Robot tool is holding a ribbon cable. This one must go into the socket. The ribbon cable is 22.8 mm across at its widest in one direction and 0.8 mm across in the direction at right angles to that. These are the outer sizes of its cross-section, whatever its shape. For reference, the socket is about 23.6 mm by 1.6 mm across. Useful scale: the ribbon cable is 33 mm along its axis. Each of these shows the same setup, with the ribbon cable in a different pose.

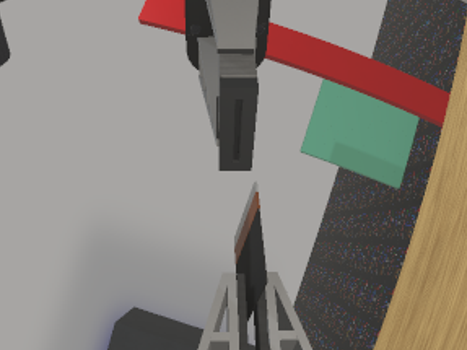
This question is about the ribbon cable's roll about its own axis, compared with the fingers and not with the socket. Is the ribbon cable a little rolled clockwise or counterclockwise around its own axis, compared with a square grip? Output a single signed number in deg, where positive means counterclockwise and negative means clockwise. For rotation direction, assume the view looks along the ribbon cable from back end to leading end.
-12
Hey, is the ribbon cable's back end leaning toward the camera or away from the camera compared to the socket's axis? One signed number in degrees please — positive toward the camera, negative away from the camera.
+7
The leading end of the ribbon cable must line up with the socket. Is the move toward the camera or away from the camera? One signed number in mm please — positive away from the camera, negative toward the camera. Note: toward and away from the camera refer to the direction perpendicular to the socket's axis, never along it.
-11.1
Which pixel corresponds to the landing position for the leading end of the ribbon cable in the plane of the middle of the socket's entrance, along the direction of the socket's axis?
(241, 159)
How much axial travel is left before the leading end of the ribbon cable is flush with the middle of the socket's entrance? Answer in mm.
20.8 mm

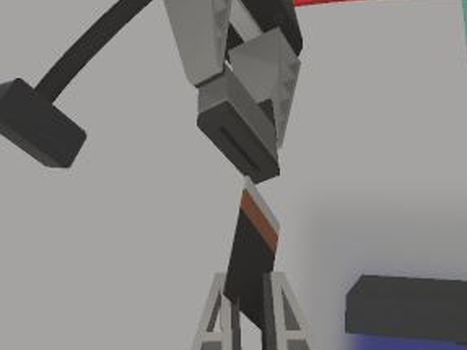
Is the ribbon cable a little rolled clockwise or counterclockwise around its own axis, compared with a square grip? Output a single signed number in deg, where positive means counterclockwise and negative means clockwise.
+28
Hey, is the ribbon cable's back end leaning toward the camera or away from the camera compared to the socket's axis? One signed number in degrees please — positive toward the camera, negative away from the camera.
-1
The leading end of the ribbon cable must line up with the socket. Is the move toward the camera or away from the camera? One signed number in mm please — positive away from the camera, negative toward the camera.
+2.2
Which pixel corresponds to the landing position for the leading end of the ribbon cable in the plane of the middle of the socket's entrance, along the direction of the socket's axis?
(259, 145)
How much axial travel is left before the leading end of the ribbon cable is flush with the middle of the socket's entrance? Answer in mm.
21.2 mm

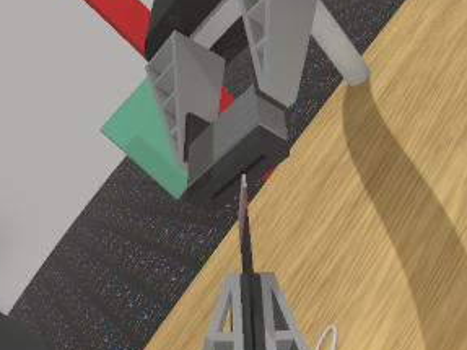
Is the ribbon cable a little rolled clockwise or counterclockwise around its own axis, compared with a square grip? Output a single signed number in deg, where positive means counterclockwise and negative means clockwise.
0
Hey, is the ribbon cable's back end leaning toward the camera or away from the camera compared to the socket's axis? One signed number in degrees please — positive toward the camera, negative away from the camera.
-5
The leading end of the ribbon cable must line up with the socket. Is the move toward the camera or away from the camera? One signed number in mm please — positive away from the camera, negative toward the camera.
-1.4
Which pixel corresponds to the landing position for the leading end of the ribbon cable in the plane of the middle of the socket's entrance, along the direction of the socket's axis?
(240, 182)
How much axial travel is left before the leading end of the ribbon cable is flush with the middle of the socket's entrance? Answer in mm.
5.6 mm

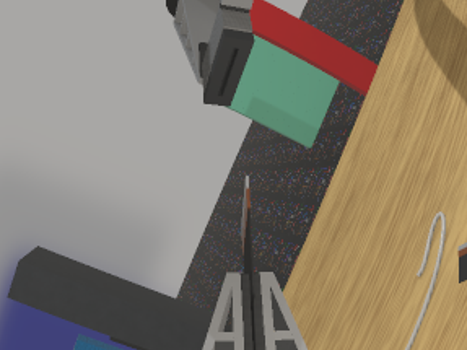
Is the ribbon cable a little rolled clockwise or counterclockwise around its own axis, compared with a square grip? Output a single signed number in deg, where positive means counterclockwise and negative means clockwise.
0
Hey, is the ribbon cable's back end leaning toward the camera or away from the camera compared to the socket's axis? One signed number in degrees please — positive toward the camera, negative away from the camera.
+4
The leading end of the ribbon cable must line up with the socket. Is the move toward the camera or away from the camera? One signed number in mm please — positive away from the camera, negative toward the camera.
+4.3
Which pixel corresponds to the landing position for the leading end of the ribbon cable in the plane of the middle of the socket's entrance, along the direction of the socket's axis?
(230, 64)
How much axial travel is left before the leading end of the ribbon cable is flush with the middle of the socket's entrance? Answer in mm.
57.5 mm

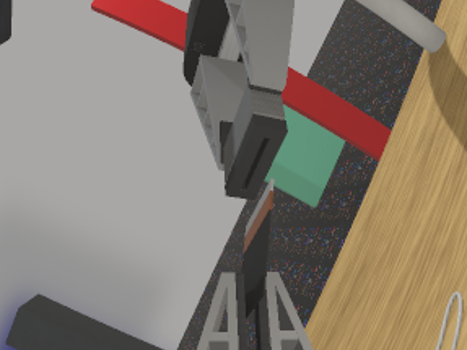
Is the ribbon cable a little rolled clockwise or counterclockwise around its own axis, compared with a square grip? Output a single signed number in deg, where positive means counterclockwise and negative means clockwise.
-13
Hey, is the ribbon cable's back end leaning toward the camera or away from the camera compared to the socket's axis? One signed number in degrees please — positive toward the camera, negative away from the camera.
0
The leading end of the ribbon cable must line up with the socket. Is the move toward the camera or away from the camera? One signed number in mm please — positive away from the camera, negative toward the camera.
+6.0
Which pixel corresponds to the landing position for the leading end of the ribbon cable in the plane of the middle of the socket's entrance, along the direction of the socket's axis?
(253, 152)
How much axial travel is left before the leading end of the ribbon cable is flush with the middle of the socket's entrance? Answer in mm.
20.4 mm

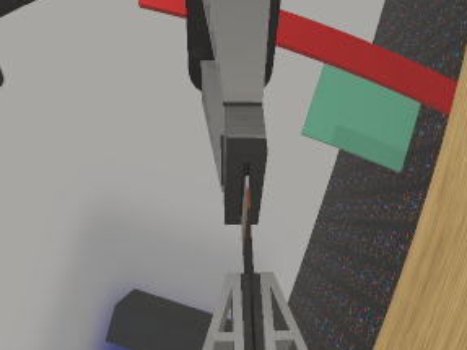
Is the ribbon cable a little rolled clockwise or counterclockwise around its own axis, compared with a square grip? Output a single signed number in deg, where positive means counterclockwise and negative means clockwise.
0
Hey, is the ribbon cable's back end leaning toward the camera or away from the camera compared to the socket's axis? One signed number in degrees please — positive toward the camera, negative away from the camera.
0
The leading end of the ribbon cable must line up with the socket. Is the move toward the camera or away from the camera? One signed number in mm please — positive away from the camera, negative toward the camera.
0.0
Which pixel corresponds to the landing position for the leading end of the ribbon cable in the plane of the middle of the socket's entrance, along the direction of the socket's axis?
(244, 191)
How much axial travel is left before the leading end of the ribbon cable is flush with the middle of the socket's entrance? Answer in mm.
3.8 mm

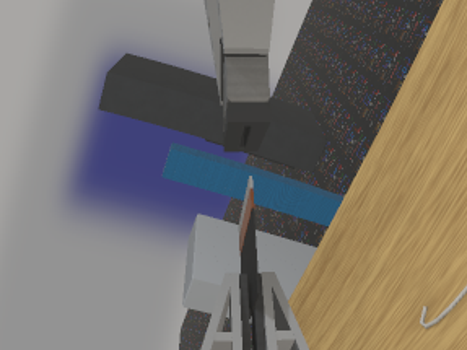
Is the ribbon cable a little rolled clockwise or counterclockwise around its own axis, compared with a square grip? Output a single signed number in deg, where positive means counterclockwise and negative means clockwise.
-4
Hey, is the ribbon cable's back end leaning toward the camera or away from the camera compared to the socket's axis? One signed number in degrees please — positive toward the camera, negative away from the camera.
+30
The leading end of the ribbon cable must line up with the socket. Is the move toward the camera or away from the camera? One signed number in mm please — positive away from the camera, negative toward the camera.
-3.2
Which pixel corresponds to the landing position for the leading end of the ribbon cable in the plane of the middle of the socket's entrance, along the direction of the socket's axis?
(243, 141)
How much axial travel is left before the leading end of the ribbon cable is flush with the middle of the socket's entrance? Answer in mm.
17.2 mm
